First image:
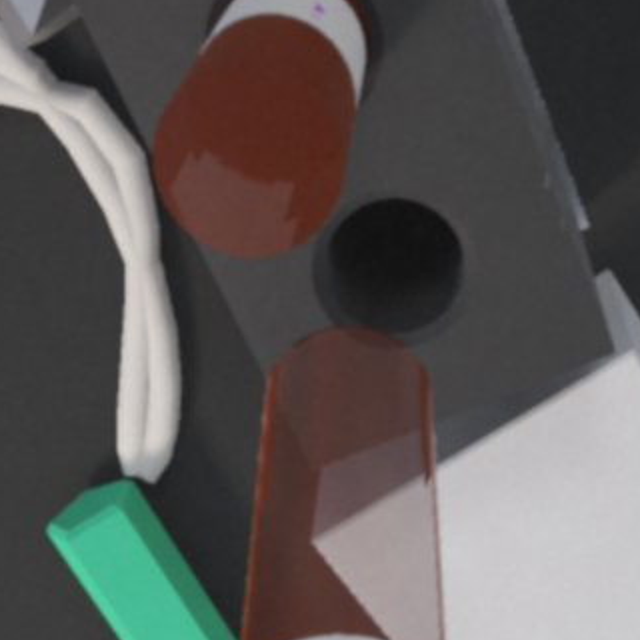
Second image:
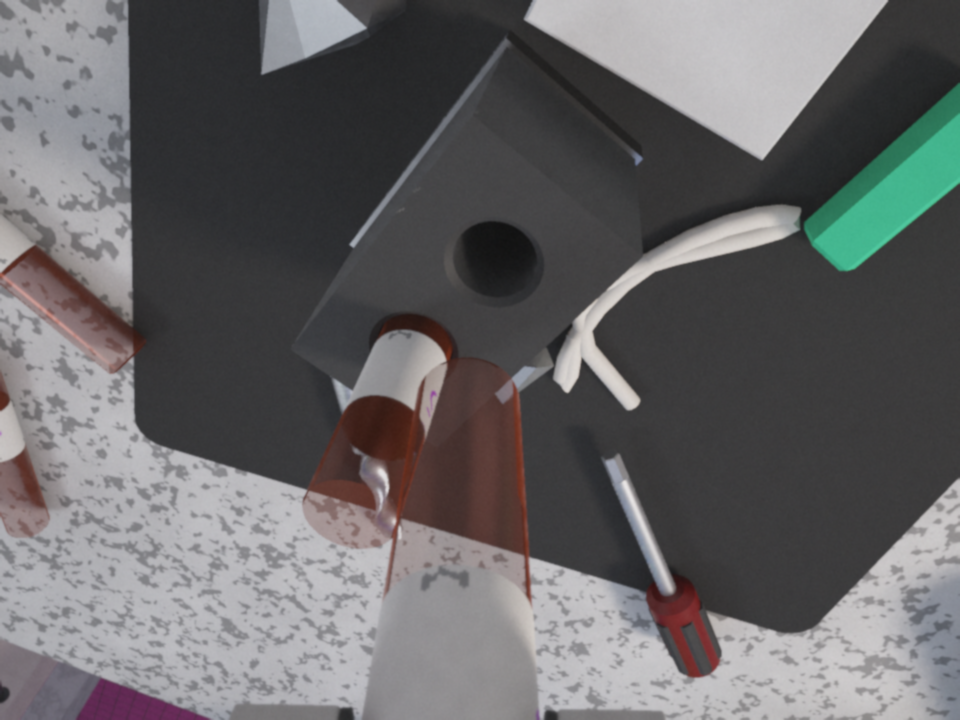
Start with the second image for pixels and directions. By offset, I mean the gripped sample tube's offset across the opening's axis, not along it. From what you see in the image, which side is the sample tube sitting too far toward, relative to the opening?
The right
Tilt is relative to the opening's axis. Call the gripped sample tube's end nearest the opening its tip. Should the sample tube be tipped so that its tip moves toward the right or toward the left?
Its tip should move toward the right.
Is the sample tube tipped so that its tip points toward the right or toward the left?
Its tip points toward the left.
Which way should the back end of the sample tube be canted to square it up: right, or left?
It should be canted left.
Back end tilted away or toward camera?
toward
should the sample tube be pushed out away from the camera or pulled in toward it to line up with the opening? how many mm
pulled in toward the camera, 3.4 mm
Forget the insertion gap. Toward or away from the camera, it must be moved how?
Toward the camera
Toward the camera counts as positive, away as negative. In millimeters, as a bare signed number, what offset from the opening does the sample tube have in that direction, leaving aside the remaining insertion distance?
-3.4
